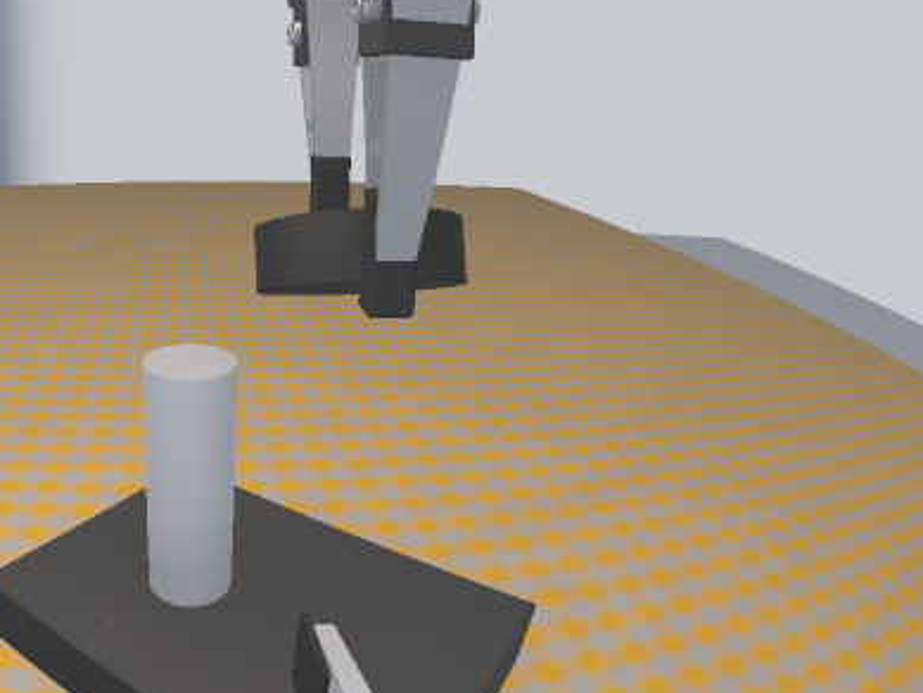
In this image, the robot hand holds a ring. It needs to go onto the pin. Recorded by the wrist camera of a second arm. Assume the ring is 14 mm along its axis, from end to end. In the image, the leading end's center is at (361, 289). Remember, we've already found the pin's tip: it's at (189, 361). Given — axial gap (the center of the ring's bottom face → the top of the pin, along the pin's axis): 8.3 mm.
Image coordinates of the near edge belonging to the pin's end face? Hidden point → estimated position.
(182, 380)

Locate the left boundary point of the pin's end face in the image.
(143, 358)

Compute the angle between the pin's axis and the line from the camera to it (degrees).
68

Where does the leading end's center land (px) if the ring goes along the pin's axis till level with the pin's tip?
(359, 324)

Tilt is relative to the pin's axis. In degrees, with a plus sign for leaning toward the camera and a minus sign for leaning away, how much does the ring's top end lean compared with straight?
-20°

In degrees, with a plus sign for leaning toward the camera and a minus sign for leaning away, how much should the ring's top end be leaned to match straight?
+20°

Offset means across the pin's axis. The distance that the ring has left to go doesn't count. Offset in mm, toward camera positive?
-26.3 mm

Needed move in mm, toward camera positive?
26.3 mm

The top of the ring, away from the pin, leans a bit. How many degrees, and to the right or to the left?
5° to the left

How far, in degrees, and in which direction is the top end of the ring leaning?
5° to the left
